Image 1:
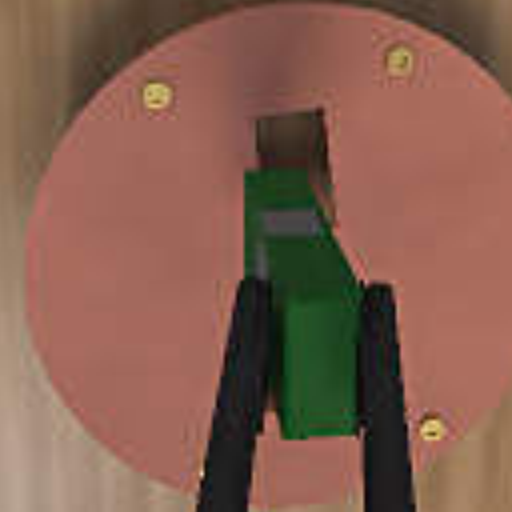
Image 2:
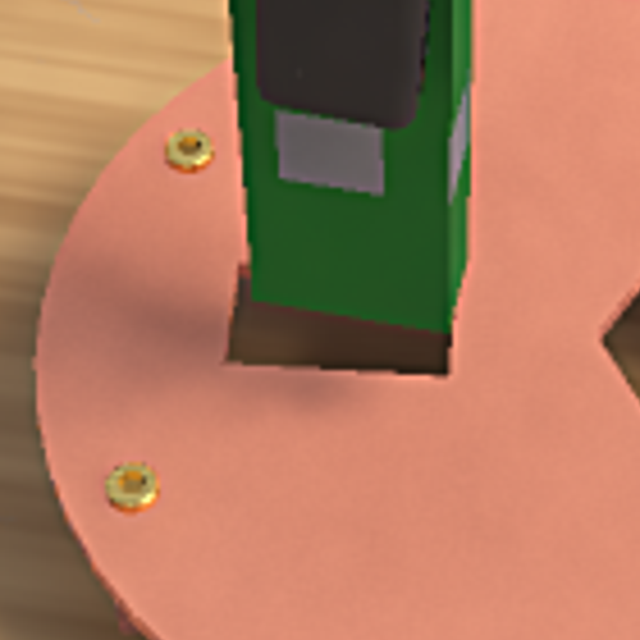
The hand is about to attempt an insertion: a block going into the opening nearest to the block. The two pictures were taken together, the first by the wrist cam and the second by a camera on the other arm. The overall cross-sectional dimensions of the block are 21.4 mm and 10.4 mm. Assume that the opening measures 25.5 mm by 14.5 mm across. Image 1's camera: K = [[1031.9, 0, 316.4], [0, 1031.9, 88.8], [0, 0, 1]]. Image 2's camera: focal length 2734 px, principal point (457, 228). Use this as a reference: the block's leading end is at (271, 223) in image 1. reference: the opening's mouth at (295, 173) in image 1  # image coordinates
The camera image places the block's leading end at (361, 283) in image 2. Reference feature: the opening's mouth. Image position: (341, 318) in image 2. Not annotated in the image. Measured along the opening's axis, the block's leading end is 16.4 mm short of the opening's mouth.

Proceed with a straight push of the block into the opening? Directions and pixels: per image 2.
No. Roll the block 8° anticlockwise, as seen from its rear end. Shift the block 2.3 mm to the left and 7.7 mm further from the camera. Then slide it straight in.
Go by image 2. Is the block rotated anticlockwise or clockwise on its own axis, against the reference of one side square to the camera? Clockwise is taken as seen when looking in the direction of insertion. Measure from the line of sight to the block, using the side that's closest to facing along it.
clockwise
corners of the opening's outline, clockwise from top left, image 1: (252, 117), (325, 107), (337, 226), (267, 238)
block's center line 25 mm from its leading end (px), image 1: (291, 280)
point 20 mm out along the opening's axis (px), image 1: (311, 208)
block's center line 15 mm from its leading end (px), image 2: (358, 193)
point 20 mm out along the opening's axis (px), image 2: (337, 207)
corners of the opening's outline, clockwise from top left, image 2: (237, 261), (457, 274), (448, 376), (222, 363)
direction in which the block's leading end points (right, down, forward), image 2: [-0.01, 0.63, 0.78]
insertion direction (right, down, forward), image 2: [-0.01, 0.63, 0.78]
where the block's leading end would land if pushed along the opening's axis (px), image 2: (363, 372)
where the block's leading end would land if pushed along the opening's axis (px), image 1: (261, 193)
